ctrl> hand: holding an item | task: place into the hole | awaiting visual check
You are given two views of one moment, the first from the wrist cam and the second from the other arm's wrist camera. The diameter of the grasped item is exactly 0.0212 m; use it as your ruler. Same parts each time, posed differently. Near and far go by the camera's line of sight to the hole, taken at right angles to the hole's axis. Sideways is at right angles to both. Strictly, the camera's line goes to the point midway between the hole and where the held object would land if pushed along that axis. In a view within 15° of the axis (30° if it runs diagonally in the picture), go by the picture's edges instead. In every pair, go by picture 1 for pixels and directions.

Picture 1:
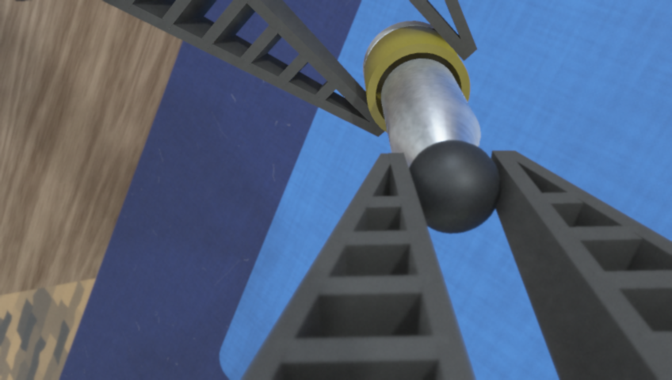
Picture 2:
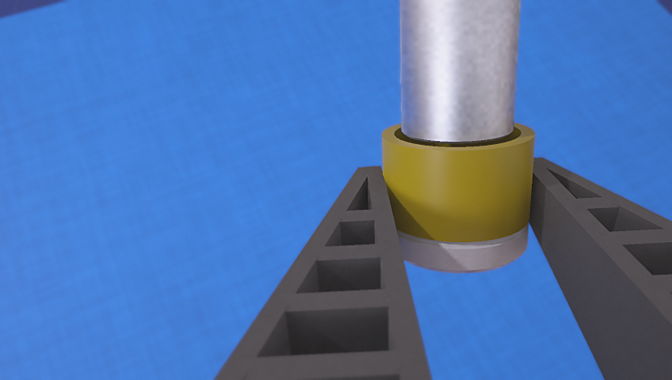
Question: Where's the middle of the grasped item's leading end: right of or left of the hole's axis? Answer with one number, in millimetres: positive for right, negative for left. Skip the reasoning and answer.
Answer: 0
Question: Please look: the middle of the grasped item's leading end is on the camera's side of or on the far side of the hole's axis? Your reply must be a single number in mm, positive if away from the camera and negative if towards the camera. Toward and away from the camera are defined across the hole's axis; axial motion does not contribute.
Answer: 0
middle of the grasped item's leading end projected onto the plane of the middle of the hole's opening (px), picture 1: (418, 94)
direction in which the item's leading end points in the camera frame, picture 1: [-0.01, -0.54, 0.84]

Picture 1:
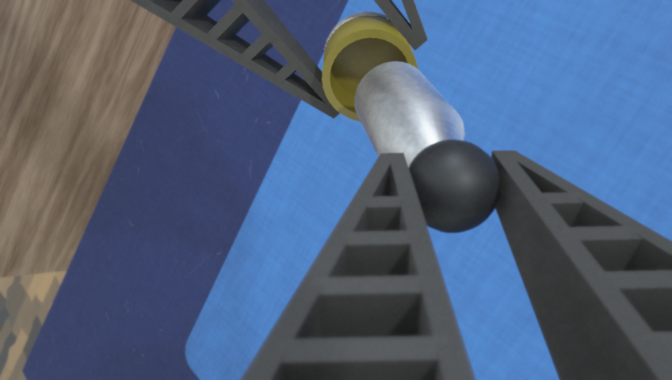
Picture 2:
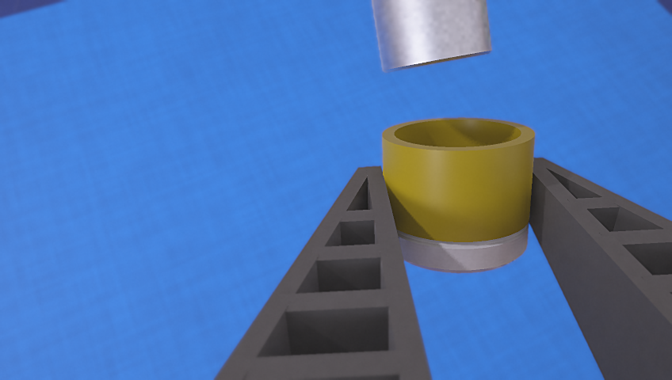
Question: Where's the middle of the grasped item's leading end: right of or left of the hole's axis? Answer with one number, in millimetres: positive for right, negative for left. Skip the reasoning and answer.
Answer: +5
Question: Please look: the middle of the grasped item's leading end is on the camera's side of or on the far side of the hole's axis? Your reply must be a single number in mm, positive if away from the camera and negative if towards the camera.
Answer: +2
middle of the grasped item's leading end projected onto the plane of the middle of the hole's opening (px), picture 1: (387, 82)
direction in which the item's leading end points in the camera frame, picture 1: [-0.17, -0.52, 0.84]
